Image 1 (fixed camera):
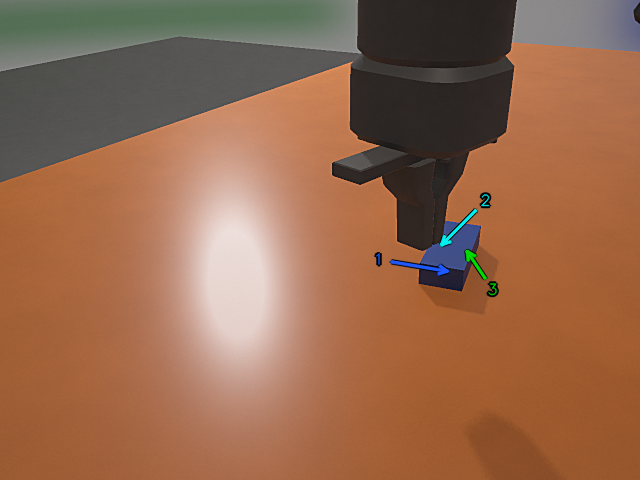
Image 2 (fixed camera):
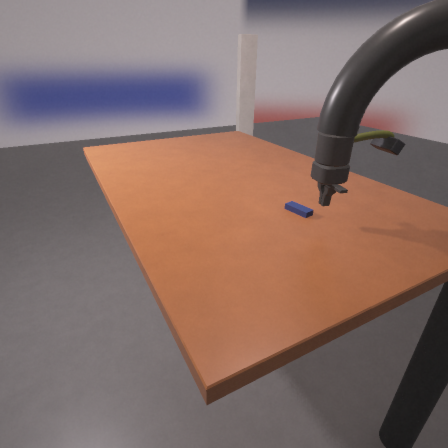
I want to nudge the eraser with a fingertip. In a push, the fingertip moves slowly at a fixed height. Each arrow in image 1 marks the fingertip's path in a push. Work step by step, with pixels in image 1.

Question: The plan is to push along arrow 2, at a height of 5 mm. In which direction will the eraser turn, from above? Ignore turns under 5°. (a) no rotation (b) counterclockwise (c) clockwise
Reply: Center of mass: (451, 253)
Path: (475, 210) to (441, 244)
Looking along the push, its line passes 10 mm right of the center of mass.
Pushing on the right turns it counterclockwise.
Answer: b
